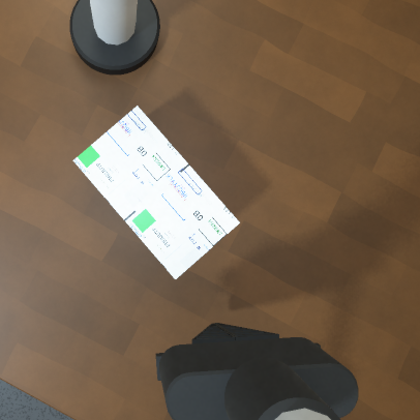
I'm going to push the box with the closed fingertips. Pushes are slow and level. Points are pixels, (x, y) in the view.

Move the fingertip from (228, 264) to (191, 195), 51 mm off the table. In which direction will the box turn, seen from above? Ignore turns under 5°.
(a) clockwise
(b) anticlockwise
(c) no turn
b
